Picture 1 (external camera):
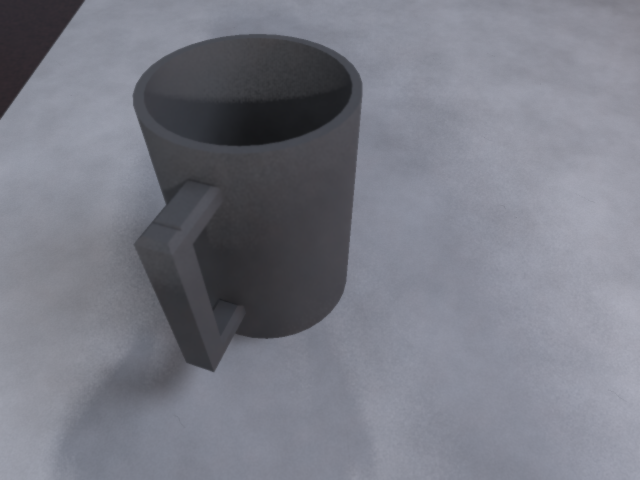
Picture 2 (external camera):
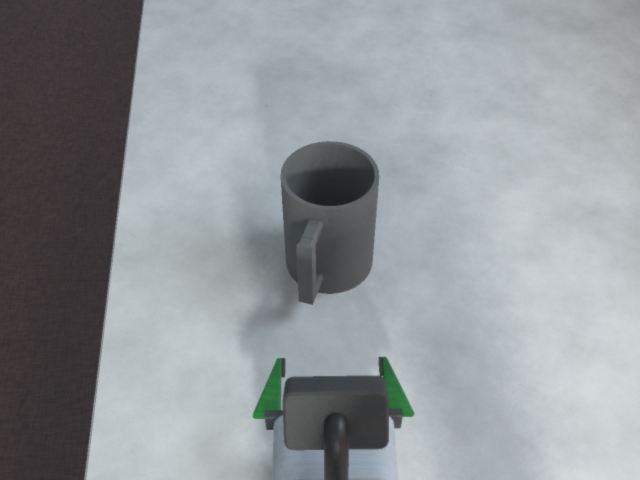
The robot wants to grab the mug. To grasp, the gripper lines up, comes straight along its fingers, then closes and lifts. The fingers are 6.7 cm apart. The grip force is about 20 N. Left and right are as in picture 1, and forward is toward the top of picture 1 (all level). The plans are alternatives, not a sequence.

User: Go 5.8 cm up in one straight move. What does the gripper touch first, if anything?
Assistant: Nothing

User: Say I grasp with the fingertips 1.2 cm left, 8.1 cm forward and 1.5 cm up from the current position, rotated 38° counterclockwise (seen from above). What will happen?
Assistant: A finger hits the mug on the way in.

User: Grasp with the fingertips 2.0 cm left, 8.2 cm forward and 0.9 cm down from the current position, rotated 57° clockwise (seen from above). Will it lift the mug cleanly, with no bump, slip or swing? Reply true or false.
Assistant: true
